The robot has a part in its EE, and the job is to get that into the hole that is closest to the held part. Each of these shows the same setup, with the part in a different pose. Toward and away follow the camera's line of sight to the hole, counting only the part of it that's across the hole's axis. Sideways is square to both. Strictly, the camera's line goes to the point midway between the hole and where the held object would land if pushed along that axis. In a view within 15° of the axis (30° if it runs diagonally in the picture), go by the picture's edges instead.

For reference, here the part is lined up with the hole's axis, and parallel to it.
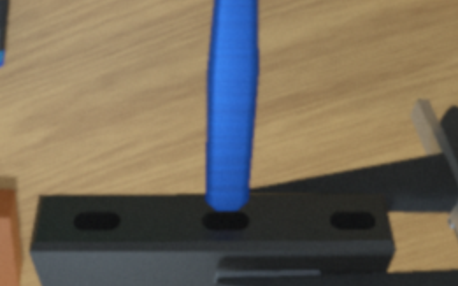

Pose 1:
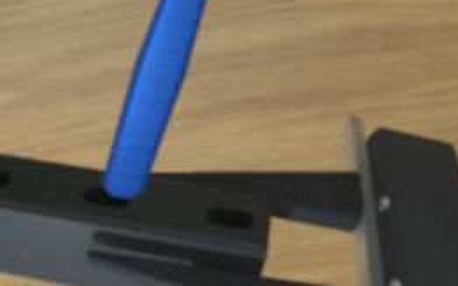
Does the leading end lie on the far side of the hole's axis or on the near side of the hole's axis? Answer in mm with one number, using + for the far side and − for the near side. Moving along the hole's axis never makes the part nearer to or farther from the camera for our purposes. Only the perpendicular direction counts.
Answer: -6.7
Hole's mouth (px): [106, 197]
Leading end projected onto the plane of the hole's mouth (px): [121, 213]
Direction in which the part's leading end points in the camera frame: [-0.28, 0.56, 0.78]
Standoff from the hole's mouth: 10.2 mm

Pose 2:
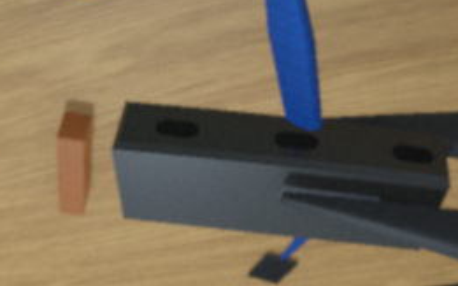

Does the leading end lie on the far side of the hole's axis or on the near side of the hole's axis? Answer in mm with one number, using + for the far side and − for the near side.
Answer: 1.1
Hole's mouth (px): [296, 140]
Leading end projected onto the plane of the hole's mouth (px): [301, 138]
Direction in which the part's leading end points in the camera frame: [0.21, 0.29, 0.93]
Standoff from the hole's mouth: 7.4 mm

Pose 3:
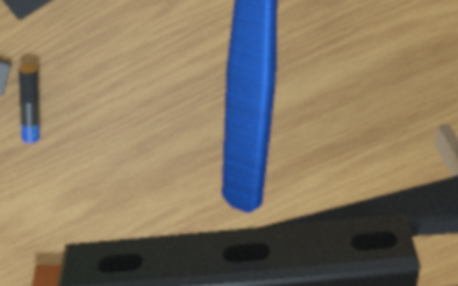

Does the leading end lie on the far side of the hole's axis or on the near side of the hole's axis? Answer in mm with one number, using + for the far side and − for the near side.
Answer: 5.6
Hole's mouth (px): [246, 252]
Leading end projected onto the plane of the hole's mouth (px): [245, 239]
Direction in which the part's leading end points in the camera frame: [0.00, 0.61, 0.79]
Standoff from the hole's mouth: 13.9 mm

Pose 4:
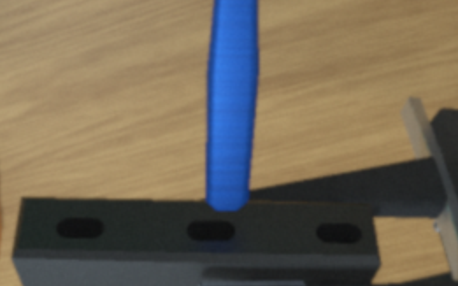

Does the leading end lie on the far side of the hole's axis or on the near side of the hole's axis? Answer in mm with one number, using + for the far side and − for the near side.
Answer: 4.8
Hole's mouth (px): [210, 230]
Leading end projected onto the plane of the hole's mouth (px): [224, 218]
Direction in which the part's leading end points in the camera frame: [0.00, 0.61, 0.79]
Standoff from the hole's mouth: 6.5 mm

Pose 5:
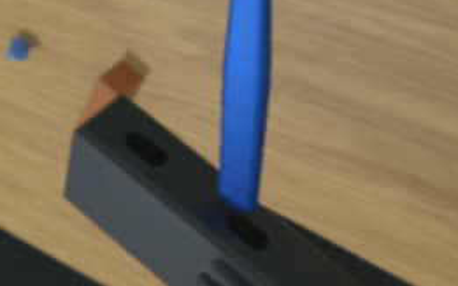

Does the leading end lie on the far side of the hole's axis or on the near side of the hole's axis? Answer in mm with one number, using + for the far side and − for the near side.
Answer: 4.6
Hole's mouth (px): [247, 231]
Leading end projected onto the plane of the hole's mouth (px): [236, 208]
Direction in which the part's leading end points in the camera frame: [0.00, 0.61, 0.79]
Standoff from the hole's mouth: 1.2 mm
